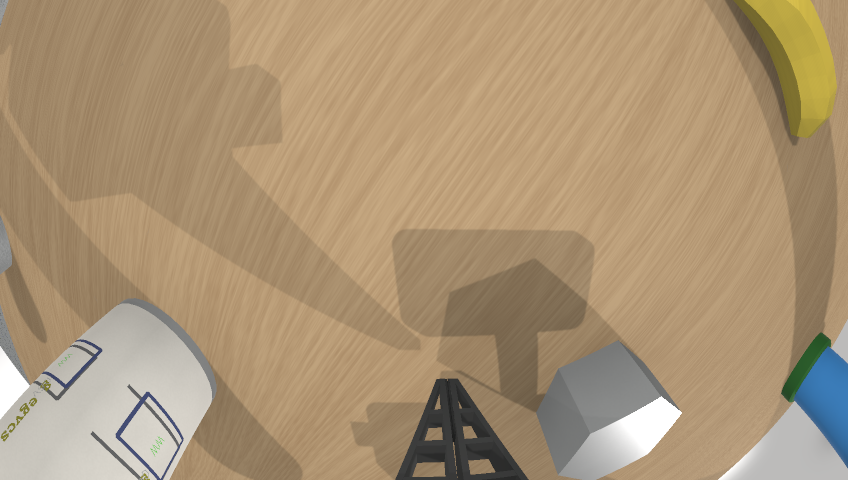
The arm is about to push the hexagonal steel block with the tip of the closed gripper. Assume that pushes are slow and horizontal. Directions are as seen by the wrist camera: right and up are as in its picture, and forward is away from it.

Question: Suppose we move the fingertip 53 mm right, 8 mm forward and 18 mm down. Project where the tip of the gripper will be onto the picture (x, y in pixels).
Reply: [572, 402]

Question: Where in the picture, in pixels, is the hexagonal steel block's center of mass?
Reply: [607, 415]

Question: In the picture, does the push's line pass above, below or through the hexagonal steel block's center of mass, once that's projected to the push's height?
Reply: Through it

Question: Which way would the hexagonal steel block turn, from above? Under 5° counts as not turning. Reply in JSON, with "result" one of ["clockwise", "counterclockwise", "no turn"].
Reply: {"result": "no turn"}
